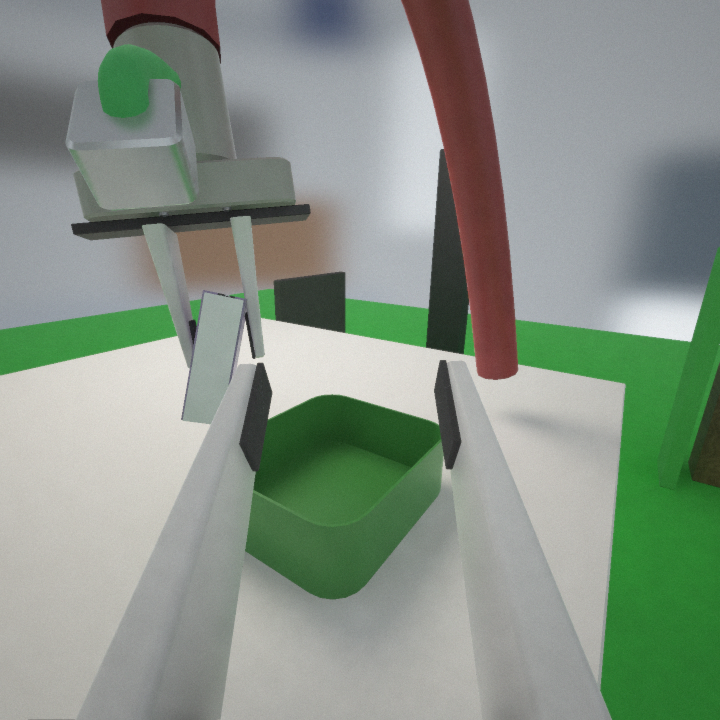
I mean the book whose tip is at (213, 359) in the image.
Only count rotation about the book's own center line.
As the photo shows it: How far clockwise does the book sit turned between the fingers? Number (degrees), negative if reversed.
20

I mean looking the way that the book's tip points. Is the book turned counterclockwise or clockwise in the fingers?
counterclockwise

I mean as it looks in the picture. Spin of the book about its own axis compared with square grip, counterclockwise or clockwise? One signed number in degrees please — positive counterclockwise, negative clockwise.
-20

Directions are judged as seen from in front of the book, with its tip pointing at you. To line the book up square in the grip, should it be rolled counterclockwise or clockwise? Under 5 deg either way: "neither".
counterclockwise
